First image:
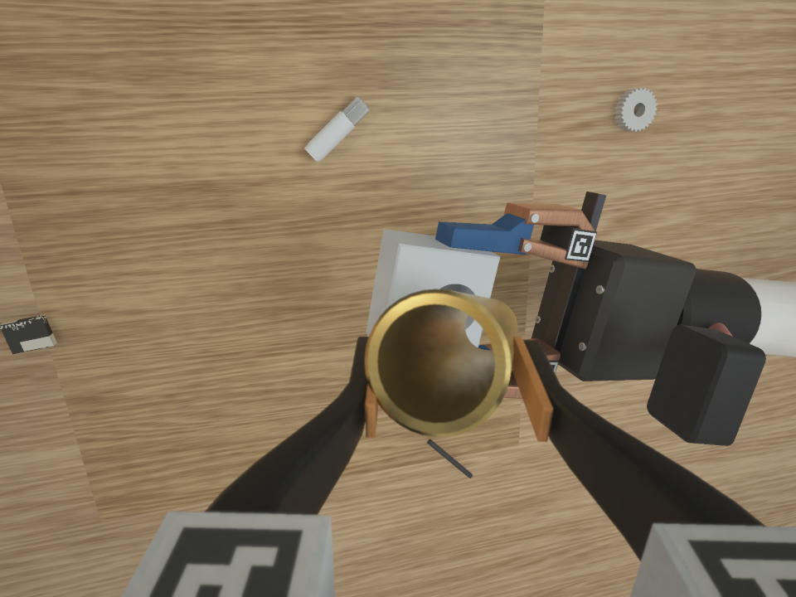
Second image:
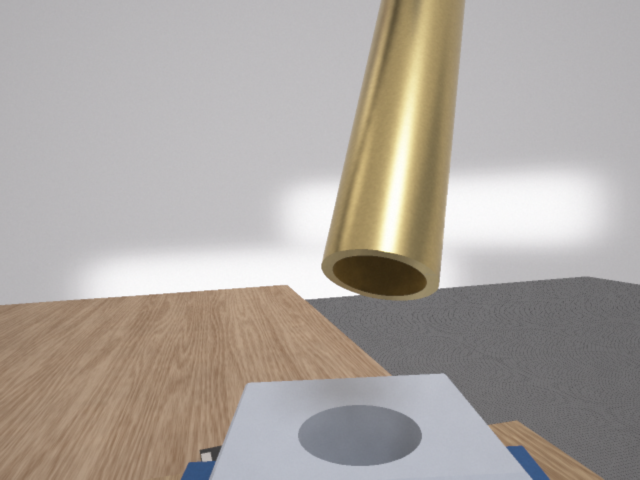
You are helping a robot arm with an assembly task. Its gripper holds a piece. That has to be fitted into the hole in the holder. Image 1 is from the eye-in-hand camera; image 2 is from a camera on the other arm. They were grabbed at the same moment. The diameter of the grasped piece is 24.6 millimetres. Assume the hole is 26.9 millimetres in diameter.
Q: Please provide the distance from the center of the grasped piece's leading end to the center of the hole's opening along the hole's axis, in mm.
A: 34.3
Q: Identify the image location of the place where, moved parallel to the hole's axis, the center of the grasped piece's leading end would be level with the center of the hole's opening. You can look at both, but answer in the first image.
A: [460, 300]
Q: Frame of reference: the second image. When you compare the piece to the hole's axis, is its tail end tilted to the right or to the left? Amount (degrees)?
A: 10.9° right
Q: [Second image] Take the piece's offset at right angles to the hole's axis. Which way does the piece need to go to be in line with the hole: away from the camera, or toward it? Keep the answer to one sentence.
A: It needs to go away from the camera.
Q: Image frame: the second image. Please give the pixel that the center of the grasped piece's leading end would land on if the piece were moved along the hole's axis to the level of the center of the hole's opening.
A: [384, 437]
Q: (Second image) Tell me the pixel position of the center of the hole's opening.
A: [359, 431]
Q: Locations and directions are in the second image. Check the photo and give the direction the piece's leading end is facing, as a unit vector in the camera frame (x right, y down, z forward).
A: [-0.20, 0.87, -0.45]
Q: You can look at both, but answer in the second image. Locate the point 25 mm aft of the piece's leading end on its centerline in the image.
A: [394, 180]
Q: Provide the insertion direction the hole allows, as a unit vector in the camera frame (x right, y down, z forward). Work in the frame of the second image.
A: [0.04, 1.00, 0.06]
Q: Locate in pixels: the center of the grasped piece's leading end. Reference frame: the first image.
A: [488, 327]
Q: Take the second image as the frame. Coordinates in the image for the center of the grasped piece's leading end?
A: [378, 277]
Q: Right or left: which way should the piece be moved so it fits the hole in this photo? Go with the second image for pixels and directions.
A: left
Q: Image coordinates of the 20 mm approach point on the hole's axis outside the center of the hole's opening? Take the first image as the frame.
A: [467, 325]
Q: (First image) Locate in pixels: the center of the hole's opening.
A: [452, 309]
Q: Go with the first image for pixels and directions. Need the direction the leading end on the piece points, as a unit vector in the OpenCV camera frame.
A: [0.25, 0.01, 0.97]
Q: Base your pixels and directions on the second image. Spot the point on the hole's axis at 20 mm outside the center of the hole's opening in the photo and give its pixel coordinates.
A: [355, 341]
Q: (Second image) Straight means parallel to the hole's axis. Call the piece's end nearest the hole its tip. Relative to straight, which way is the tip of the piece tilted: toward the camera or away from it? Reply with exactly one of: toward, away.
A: toward
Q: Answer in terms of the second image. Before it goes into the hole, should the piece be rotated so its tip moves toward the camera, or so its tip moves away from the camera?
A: It should be rotated so its tip moves away from the camera.
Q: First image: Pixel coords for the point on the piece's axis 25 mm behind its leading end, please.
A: [483, 330]
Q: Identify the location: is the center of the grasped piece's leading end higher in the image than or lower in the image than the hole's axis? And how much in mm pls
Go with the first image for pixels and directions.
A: 4.3 mm higher
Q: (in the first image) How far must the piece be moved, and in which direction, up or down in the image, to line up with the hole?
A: 4.3 mm down
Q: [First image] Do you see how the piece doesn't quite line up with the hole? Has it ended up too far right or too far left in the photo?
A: It's ended up too far right.
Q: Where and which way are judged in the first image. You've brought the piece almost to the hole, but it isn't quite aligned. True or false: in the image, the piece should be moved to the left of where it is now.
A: True
